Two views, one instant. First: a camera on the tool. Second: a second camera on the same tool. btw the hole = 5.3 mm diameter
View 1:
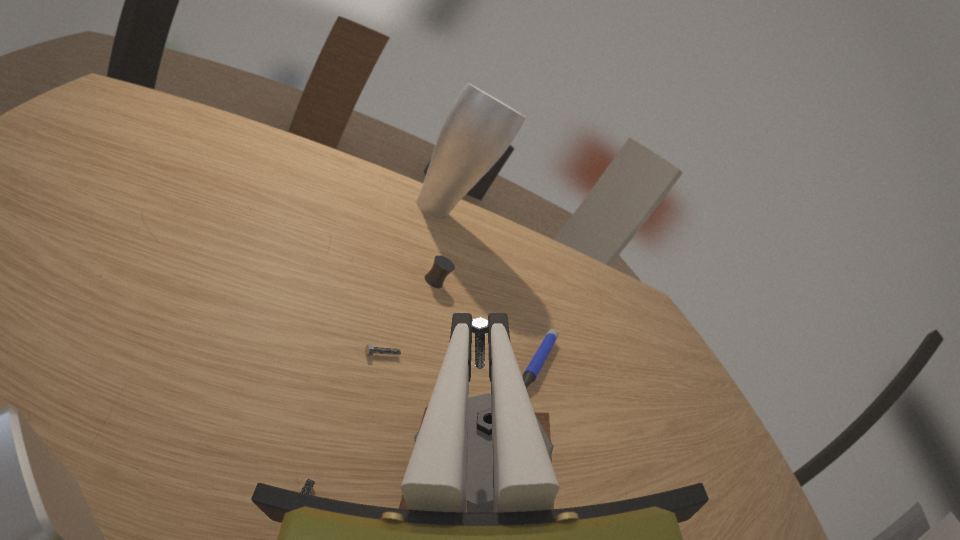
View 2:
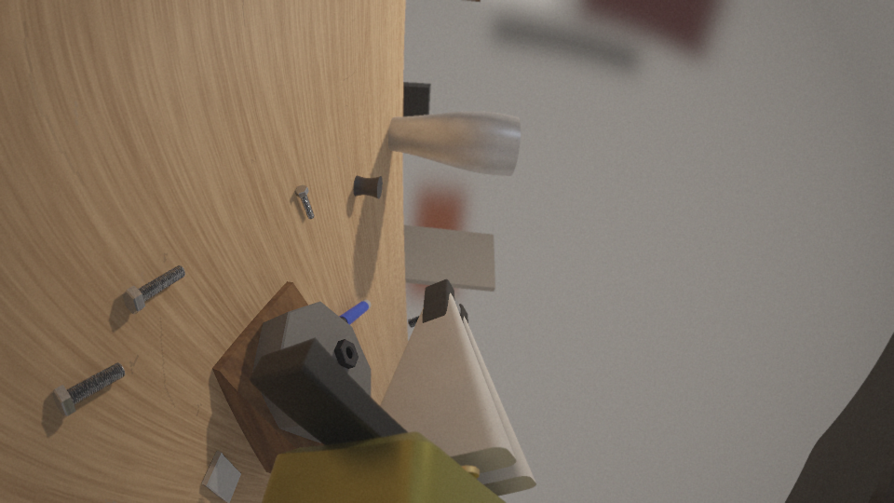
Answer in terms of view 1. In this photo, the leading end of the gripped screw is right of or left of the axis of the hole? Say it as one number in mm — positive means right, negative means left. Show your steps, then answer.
Leading end at [479, 365], hole at [489, 418]
Gap along the axis ≈ 34.8 mm
Pushed straight in, it lands at [479, 418]
Its miss has a component of 10.0 px left
Scale that way ≈ 2.13 px/mm
Offset = 10.0 / 2.13 = 4.7 mm
Answer: -4.7
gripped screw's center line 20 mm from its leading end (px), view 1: [479, 326]
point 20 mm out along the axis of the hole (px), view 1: [490, 390]
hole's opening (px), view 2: [350, 352]
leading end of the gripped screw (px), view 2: [409, 323]
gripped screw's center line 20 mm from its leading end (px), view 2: [453, 307]
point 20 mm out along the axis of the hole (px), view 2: [385, 341]
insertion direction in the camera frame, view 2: [-0.90, 0.38, 0.20]
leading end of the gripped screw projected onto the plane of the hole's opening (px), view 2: [344, 345]
